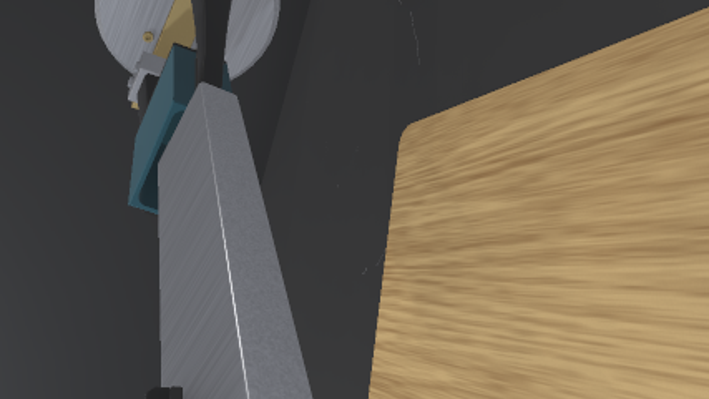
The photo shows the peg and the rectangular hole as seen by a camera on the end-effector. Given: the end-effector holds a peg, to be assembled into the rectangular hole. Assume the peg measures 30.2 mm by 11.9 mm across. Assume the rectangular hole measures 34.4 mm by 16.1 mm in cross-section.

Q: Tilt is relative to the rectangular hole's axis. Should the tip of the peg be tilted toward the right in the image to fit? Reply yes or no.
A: yes

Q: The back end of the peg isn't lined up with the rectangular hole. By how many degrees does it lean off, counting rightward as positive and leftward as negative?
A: +2°

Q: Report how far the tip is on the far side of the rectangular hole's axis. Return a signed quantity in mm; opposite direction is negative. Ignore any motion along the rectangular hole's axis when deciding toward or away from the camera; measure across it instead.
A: -11.1

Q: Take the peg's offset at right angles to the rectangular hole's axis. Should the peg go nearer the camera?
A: No

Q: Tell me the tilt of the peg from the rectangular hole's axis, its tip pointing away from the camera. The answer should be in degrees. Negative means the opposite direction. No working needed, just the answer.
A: -1

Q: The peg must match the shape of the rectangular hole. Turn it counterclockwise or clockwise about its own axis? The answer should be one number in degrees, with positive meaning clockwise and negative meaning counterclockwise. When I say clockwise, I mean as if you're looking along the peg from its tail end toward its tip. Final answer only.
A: -3

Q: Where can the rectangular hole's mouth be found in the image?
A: [180, 165]

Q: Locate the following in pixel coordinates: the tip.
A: [196, 132]

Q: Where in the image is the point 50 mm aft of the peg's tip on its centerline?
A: [209, 243]

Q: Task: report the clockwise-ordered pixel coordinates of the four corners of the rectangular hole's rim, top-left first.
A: [176, 107], [229, 125], [184, 218], [135, 202]

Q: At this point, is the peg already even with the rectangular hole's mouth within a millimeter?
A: yes

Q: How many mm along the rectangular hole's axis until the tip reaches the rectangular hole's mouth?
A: 0.5 mm

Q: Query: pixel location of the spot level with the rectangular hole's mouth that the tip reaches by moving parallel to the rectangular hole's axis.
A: [196, 131]

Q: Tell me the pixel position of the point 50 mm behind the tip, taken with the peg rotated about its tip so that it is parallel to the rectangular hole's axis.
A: [202, 241]

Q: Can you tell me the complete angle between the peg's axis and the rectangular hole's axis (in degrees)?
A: 2°
